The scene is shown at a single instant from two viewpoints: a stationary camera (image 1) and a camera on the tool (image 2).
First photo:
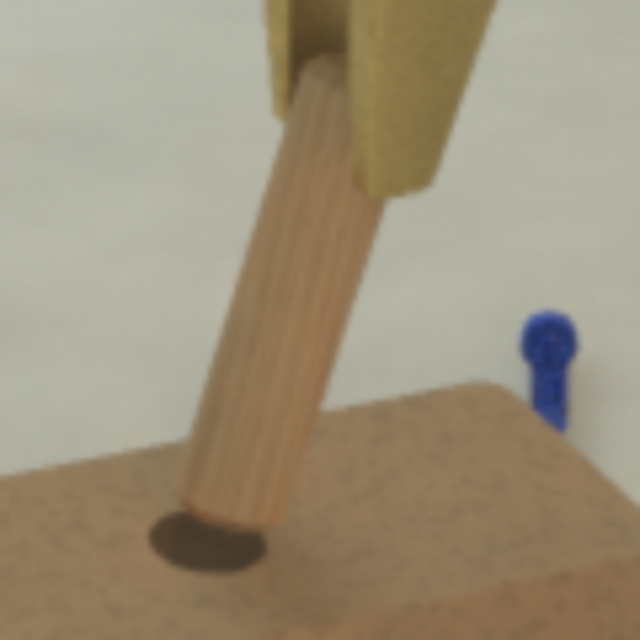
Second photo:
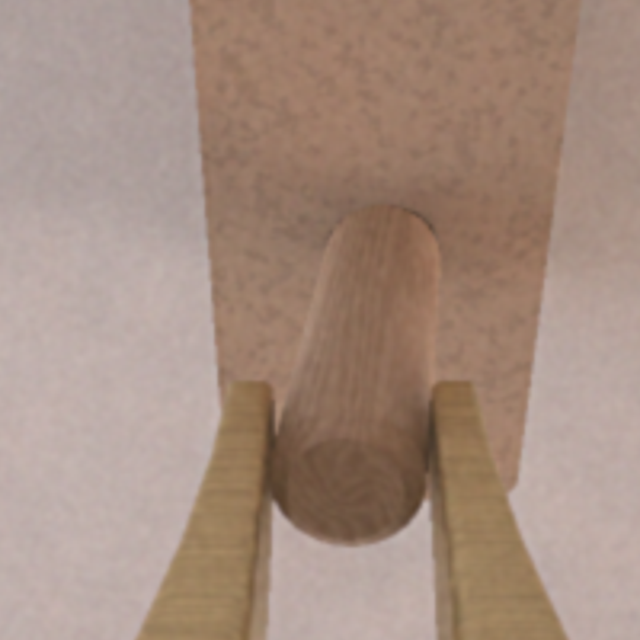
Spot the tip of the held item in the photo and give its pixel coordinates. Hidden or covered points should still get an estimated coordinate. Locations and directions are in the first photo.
(225, 515)

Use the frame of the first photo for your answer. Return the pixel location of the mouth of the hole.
(207, 541)

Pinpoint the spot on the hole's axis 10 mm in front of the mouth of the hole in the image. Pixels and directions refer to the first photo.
(215, 473)

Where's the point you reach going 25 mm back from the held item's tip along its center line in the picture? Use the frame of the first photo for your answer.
(283, 331)

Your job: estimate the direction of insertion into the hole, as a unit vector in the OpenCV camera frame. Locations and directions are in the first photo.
[-0.07, 0.83, 0.55]

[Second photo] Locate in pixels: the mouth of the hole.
(382, 252)

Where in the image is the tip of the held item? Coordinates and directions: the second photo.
(383, 254)

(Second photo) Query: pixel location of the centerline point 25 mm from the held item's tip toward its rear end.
(370, 333)

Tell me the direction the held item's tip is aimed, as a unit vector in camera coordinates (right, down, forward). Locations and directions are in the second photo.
[0.08, -0.46, 0.88]

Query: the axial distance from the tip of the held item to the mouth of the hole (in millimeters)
3.4

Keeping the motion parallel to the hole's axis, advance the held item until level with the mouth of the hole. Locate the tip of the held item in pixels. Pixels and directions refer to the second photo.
(383, 238)

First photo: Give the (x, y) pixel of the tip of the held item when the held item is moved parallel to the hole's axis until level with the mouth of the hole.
(222, 538)

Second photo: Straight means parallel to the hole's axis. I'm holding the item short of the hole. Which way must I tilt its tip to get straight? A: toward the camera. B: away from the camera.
A

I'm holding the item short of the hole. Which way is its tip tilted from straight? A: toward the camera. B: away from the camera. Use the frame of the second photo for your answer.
B

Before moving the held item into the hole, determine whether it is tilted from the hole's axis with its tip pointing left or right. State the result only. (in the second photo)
right

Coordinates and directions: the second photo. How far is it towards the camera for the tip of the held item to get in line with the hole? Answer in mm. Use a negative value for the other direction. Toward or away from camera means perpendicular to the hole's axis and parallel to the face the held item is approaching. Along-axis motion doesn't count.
-2.2

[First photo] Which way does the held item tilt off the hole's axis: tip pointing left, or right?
left

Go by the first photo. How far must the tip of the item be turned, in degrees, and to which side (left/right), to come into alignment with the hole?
10 degrees, right
